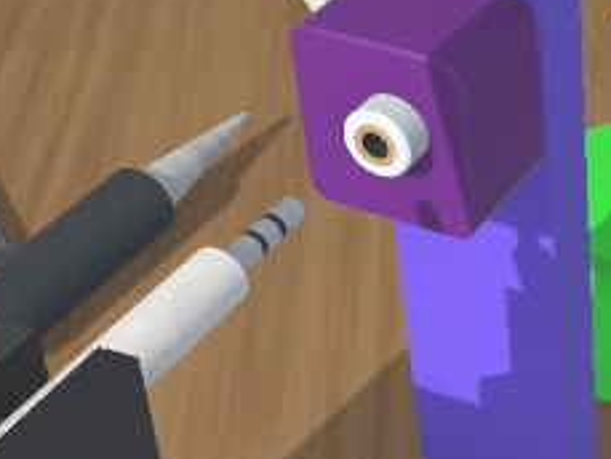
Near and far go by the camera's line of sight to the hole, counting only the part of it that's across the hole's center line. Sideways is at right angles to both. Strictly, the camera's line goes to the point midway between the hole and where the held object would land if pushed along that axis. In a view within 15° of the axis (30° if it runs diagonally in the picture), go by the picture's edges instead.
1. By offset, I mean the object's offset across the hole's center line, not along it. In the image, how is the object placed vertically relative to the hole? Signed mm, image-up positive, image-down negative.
+1.1 mm
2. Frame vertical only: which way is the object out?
Toward the top
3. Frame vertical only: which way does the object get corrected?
Toward the bottom
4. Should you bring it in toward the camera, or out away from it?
Out away from it
